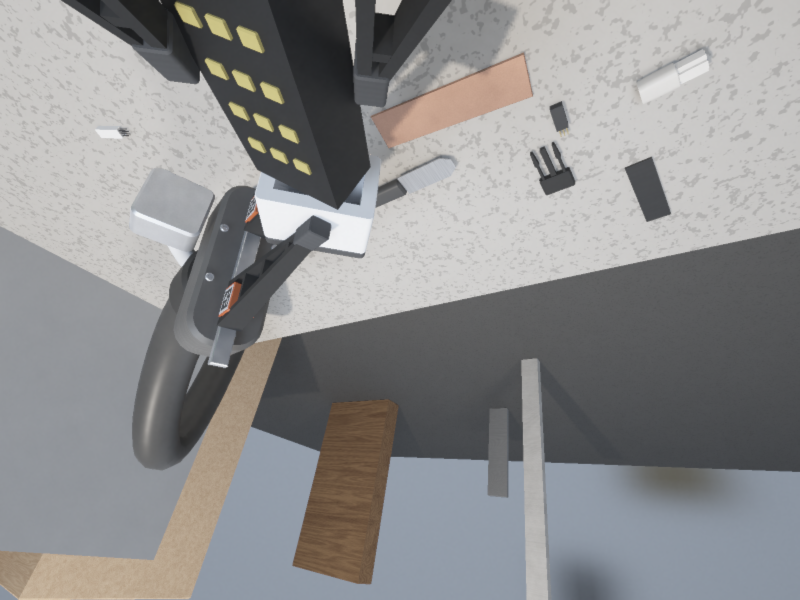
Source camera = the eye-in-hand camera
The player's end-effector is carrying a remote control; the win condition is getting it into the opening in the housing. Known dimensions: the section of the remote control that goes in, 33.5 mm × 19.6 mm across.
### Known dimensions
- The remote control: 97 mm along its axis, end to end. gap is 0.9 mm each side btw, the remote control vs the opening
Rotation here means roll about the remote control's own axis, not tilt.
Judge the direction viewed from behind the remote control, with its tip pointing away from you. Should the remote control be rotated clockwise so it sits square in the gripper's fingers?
no
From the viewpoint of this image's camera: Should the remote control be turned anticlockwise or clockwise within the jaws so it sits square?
anticlockwise
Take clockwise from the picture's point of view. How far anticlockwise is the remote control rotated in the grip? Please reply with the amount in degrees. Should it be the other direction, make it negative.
-29
